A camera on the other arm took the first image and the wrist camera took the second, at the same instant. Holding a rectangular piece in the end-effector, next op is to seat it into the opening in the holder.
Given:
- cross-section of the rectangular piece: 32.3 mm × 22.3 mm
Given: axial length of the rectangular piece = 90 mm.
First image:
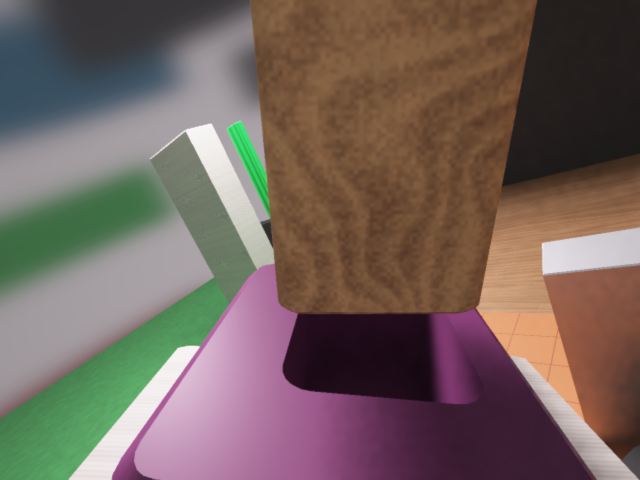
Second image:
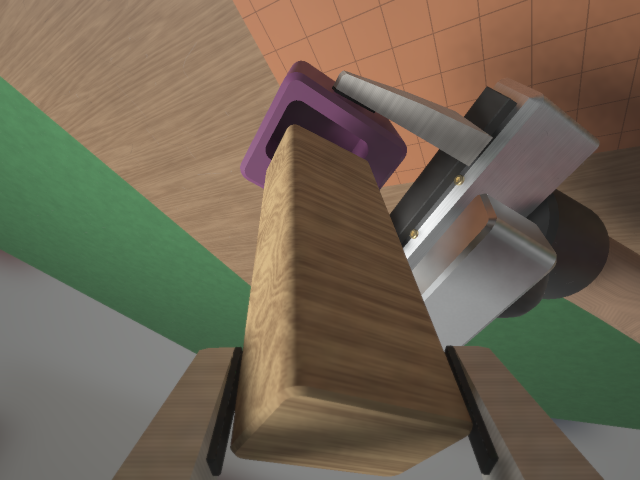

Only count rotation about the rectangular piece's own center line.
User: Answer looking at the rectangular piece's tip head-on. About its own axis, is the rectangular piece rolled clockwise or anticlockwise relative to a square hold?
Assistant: anticlockwise

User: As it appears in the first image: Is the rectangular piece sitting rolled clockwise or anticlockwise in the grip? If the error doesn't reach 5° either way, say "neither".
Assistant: clockwise

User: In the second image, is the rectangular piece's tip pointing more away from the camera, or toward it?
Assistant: away

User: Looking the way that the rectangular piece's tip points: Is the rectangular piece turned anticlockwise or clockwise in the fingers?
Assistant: clockwise

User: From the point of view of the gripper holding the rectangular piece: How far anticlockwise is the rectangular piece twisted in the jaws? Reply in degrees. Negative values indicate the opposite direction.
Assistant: -29

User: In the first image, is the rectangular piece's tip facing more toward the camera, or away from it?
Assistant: away
